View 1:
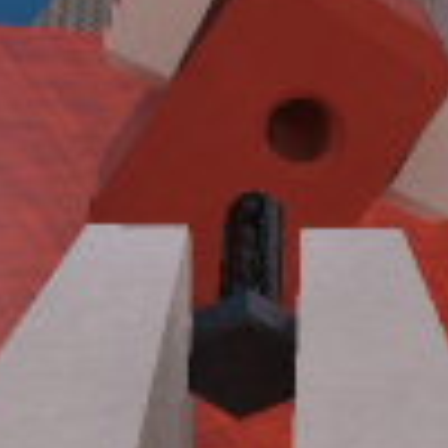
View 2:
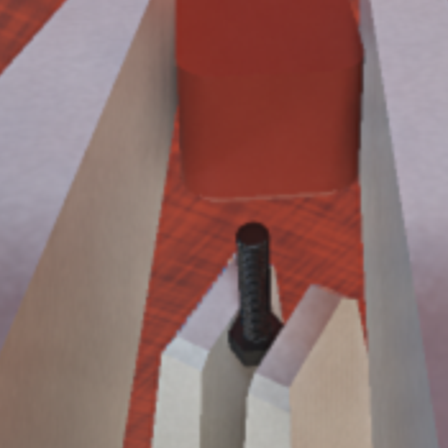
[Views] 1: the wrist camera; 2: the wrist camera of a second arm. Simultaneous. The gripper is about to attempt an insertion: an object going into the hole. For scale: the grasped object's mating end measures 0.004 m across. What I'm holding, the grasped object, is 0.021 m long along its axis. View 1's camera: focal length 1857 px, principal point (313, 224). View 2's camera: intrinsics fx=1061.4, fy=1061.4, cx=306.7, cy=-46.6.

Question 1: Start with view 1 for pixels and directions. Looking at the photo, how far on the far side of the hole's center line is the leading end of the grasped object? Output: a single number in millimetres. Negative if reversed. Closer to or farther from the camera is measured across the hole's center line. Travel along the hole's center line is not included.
+1.2
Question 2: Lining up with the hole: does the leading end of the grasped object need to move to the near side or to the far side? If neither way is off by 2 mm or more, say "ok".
ok
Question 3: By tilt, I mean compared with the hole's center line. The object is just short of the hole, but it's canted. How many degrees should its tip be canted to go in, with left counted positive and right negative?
+3°
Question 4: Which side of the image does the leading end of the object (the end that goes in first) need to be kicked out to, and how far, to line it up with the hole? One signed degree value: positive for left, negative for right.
3°
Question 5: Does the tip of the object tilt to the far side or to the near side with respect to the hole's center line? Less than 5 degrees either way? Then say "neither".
near side
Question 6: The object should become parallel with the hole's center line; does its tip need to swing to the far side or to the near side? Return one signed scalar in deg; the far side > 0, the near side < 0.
+7
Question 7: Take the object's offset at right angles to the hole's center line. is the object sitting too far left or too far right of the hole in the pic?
too far left
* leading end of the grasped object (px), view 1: (255, 216)
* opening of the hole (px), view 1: (300, 134)
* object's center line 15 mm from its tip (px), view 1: (246, 324)
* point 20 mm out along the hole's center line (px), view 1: (311, 220)
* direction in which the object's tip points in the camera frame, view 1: [0.01, -0.43, 0.90]
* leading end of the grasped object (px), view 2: (252, 233)
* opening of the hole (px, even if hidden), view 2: (273, 144)
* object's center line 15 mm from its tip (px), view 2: (256, 317)
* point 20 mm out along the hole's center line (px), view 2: (273, 286)
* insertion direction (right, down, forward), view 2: [0.01, -0.90, -0.44]
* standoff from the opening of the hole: 14.8 mm
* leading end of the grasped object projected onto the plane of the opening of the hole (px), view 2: (251, 127)
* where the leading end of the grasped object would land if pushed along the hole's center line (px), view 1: (253, 153)
